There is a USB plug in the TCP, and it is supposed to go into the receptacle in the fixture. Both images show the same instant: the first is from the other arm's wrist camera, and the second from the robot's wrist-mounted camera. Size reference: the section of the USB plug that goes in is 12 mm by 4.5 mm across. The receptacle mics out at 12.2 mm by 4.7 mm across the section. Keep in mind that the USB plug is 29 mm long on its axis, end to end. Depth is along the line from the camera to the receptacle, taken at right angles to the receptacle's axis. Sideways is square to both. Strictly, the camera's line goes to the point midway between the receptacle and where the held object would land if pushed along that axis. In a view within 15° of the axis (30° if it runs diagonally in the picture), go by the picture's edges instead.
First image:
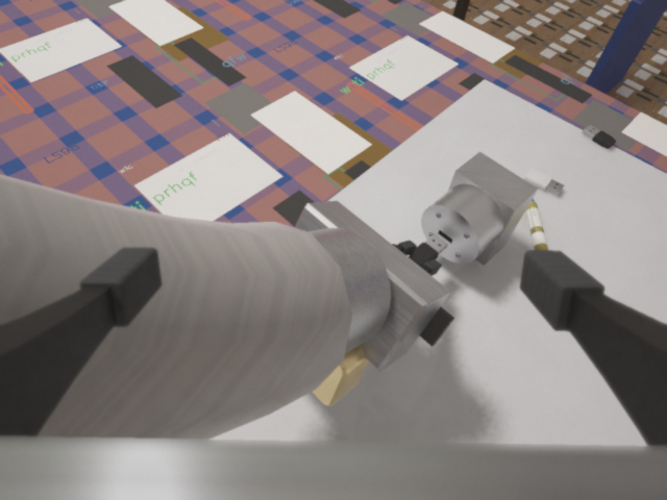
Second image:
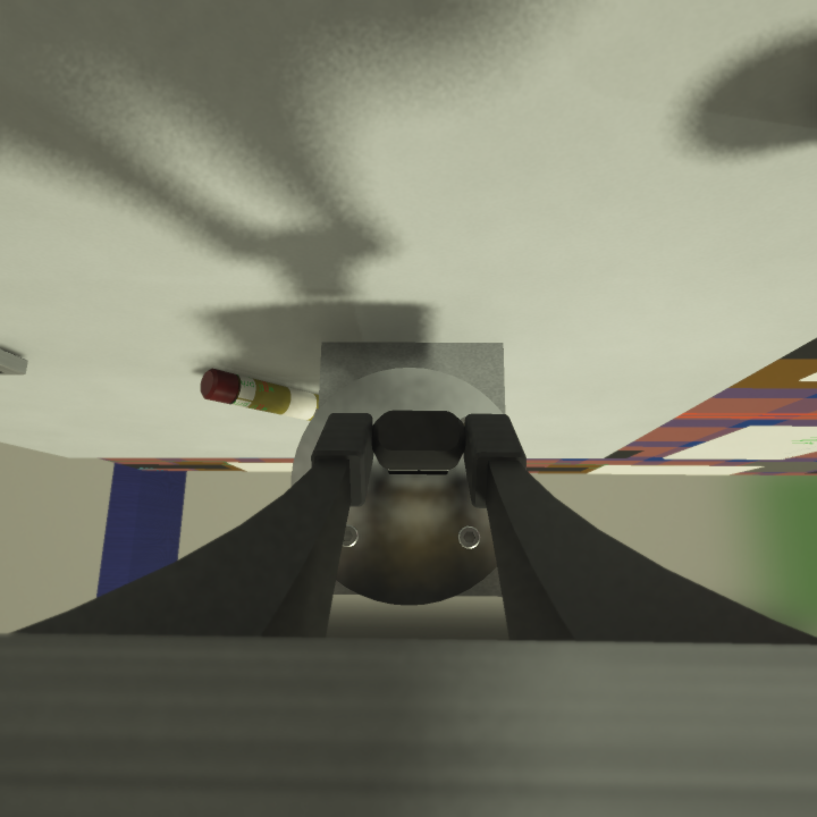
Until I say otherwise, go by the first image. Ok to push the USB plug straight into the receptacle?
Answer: Yes. It's lined up and straight, so slide it straight in.
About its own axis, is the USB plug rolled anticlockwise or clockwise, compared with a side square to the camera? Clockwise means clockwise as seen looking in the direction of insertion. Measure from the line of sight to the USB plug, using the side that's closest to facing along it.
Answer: anticlockwise
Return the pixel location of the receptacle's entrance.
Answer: (445, 236)
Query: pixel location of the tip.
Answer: (440, 240)
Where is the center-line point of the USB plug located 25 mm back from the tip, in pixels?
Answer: (418, 260)
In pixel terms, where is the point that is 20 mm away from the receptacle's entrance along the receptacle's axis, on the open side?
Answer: (427, 252)
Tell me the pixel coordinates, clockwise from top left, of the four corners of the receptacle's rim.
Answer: (439, 229), (453, 239), (451, 243), (437, 233)
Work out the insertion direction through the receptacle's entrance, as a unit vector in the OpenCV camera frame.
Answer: [0.71, -0.54, 0.45]
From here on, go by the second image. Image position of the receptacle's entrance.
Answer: (418, 463)
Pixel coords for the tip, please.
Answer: (418, 459)
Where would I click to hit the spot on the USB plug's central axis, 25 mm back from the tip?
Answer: (418, 435)
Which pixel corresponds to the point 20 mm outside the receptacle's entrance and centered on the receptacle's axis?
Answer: (418, 446)
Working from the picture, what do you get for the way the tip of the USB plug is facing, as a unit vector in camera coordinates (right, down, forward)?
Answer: [0.02, 0.23, 0.97]
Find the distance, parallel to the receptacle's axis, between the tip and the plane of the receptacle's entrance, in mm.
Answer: 5.1 mm
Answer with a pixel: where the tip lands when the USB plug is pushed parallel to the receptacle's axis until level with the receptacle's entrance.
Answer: (418, 462)
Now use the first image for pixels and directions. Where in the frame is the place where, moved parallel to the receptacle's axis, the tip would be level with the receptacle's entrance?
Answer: (445, 236)
